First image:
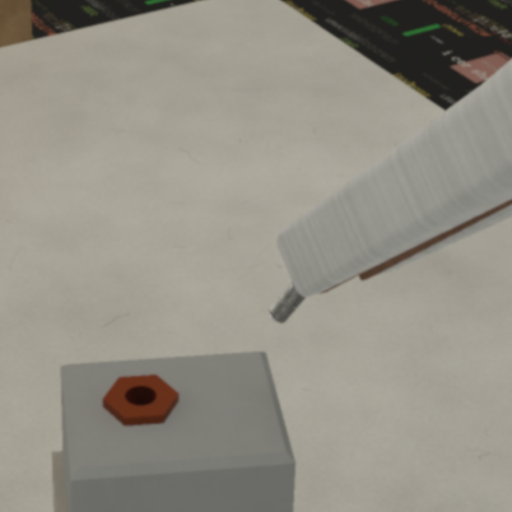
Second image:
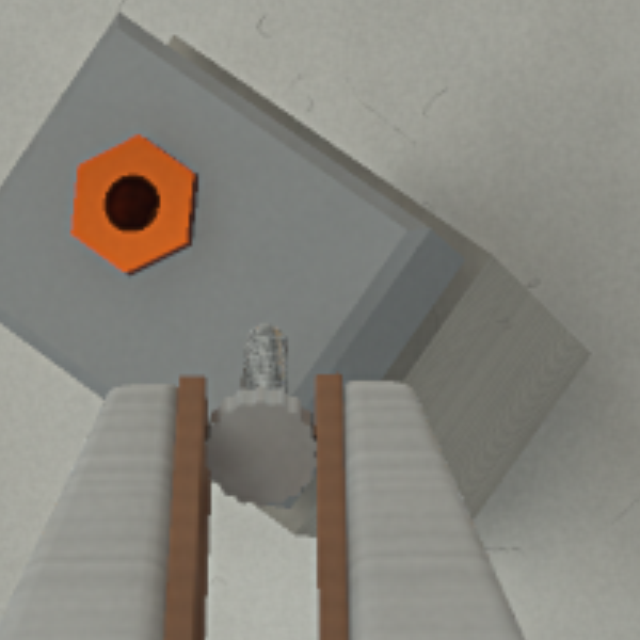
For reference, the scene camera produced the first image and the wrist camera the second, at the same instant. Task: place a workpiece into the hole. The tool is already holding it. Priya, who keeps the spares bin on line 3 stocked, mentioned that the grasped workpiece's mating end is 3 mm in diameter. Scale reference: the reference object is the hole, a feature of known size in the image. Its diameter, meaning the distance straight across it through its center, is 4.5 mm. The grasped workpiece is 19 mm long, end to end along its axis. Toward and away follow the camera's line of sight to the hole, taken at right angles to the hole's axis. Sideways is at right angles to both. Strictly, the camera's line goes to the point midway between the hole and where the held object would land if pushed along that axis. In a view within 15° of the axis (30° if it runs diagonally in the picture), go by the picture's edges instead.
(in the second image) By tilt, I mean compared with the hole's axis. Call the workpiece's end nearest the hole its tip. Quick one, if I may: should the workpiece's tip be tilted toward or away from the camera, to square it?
Toward
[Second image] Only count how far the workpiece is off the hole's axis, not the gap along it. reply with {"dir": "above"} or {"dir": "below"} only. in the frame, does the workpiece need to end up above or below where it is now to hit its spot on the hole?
{"dir": "above"}
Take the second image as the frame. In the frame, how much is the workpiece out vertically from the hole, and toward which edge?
4.6 mm, toward the bottom edge
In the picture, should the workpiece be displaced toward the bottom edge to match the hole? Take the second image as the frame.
No
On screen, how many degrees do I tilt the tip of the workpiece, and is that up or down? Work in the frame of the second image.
18.8°, down
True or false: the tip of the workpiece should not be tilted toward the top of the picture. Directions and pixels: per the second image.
True
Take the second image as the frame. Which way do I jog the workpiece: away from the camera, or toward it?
away
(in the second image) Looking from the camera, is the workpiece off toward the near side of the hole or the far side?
Near side
